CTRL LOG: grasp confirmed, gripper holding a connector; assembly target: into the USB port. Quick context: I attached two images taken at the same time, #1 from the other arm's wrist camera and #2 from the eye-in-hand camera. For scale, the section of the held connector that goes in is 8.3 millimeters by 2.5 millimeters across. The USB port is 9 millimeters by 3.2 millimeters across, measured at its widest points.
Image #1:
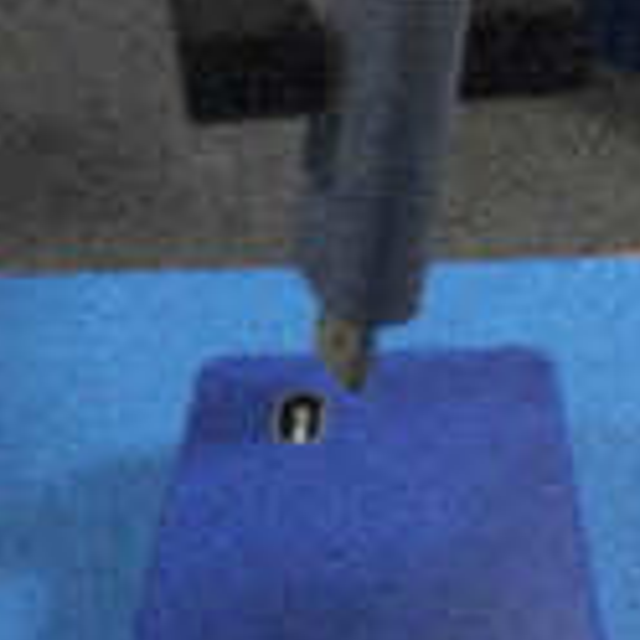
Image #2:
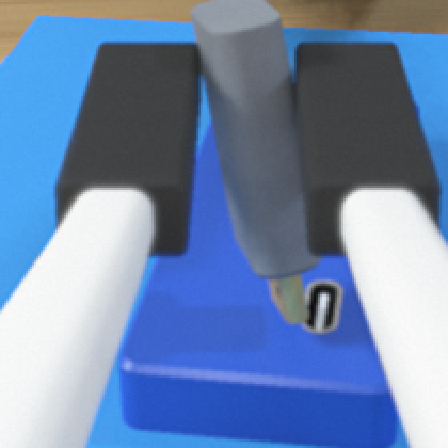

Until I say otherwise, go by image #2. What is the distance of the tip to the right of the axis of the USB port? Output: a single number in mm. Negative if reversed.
-3
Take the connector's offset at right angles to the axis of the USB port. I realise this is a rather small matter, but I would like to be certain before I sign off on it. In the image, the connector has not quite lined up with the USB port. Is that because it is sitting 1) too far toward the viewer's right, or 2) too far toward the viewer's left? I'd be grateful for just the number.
2
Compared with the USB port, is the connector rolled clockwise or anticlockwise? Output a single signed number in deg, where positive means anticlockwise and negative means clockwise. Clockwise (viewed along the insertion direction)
24
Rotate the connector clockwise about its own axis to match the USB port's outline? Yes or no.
yes
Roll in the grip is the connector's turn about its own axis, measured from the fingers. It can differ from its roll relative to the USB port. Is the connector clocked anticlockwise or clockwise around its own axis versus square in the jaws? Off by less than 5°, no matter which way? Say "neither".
anticlockwise
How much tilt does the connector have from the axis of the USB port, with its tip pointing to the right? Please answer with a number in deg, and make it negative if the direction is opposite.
10
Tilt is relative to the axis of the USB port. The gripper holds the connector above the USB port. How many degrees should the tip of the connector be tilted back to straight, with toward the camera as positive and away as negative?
-6°
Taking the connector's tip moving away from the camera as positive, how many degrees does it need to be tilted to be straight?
6°
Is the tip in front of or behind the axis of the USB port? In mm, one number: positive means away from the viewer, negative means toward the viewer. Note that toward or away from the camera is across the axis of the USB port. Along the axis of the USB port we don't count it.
-4
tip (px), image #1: (340, 367)
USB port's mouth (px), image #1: (300, 417)
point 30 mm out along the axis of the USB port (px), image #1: (282, 42)
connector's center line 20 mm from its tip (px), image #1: (376, 135)
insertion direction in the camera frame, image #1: [0.04, 0.98, 0.22]
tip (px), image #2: (289, 308)
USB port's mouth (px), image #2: (321, 305)
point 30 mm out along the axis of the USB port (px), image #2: (325, 60)
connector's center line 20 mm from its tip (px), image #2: (257, 137)
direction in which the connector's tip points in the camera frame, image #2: [0.18, 0.94, 0.30]
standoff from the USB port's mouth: 2 mm
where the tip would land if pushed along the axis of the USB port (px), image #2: (289, 325)
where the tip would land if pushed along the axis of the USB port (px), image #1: (341, 394)
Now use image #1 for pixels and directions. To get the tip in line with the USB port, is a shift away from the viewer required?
no
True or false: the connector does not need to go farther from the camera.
True
